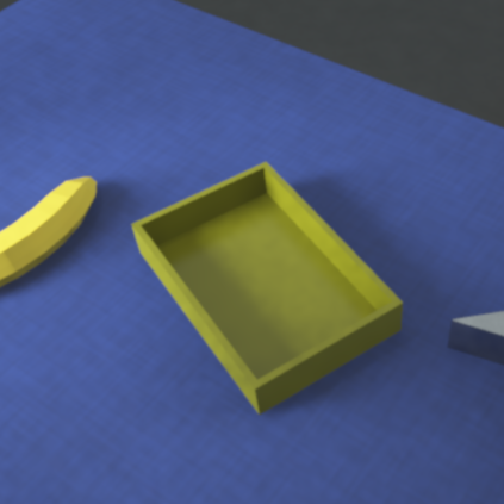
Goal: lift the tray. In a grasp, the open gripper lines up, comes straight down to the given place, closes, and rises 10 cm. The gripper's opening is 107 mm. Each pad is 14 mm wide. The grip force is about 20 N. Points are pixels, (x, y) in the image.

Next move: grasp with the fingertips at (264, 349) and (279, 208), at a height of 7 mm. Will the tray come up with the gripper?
No
